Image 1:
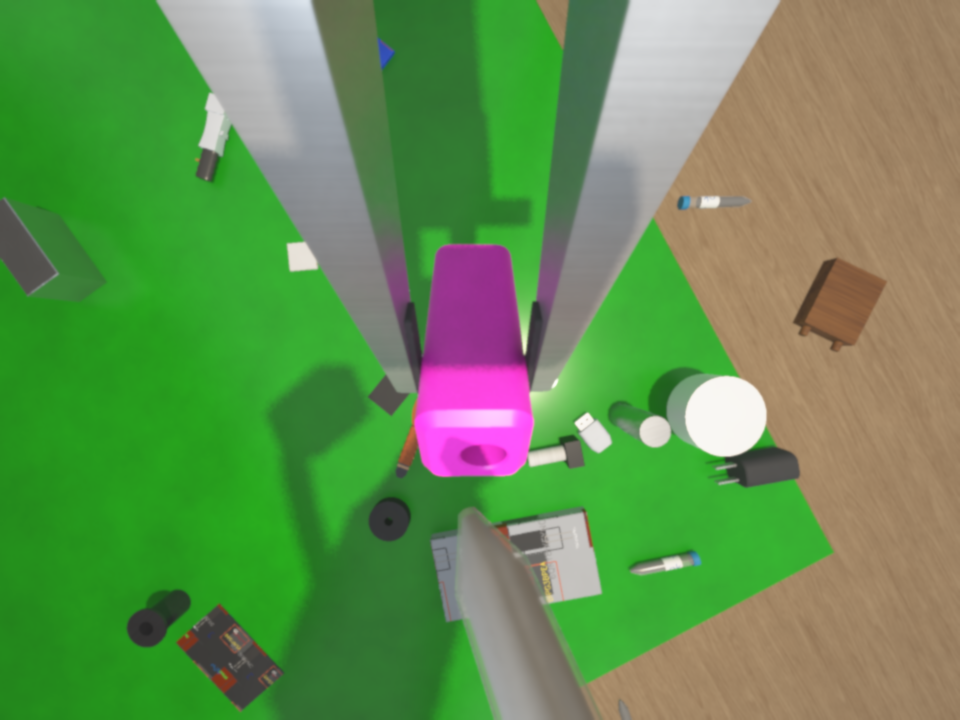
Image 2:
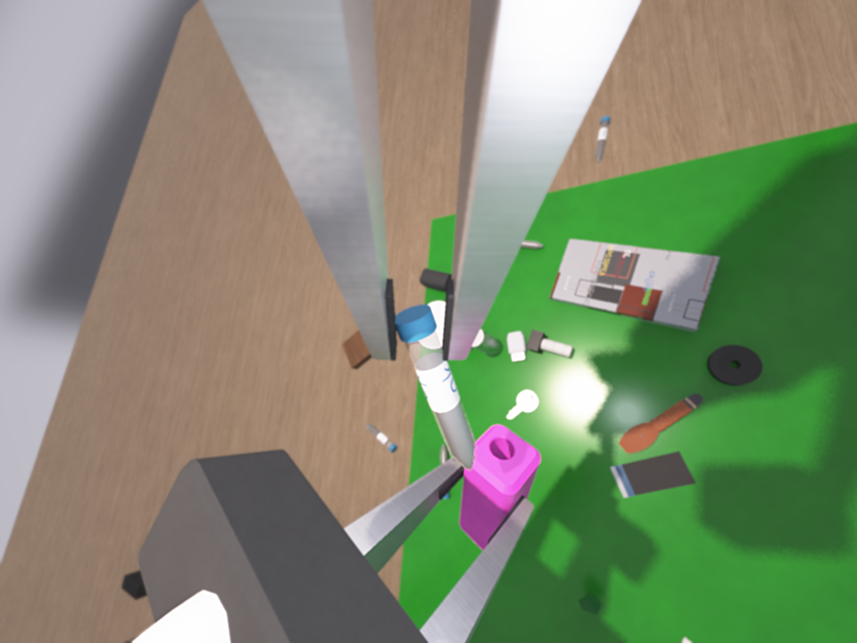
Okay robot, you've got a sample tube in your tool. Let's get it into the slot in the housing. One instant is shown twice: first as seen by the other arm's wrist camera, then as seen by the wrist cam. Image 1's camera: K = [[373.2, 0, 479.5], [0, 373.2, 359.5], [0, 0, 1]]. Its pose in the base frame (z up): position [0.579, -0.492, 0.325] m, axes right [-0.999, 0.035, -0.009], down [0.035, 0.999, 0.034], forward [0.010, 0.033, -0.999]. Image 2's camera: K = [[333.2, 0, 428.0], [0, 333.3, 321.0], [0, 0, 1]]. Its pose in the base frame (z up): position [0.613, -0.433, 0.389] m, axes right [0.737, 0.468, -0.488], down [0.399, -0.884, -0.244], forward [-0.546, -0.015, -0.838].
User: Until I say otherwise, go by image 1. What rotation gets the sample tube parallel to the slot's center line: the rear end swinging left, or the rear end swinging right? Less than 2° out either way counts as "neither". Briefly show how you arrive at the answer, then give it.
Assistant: Tip at (466, 512)
10 mm back along its center line: (499, 594)
If it were straight, that would be at (466, 603)
The difference has a component of 32.9 px right
At about 9.04 px/mm, that's 32.9 / 9.04 = 3.6 mm
Its rear end leans asin(3.6 / 10) = 21° that way, so its tip points left
So: left

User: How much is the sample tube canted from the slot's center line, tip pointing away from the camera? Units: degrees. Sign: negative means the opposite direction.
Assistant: 4

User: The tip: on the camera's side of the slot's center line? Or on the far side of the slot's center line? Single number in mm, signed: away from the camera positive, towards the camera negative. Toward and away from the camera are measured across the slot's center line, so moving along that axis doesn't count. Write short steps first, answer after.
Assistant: Image 1: tip at (466, 512), slot at (483, 457)
Image 2: tip at (470, 468), slot at (502, 447)
Let g be the gap along the axis, d the offset away from image 1's camera, and s the offset to the right in image 1
s ≈ -2.8 mm
In image 1 it looks 6.8 mm out along the axis: 0.88 g + 0.48 d + 0.01 s = 6.8
In image 2 it looks -9.2 mm out along the axis: 0.55 g + 0.76 d + 0.34 s = -9.2
Solving: g = 22.6 mm, d = -27.2 mm
So: -27.2

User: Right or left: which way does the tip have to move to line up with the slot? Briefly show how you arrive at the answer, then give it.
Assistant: Tip at (466, 512), slot at (483, 457)
Gap along the axis ≈ 22.6 mm
Pushed straight in, it lands at (467, 378)
Its miss has a component of 14.4 px left
Scale that way ≈ 5.08 px/mm
Offset = 14.4 / 5.08 = 2.8 mm
So: right
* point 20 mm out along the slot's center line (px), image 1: (486, 554)
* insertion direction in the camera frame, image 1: [-0.02, -0.73, 0.68]
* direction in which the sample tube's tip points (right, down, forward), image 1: [-0.38, -0.63, 0.67]
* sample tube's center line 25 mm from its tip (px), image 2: (448, 411)
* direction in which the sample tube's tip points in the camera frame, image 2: [0.31, 0.87, 0.39]
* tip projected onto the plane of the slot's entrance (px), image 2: (466, 500)
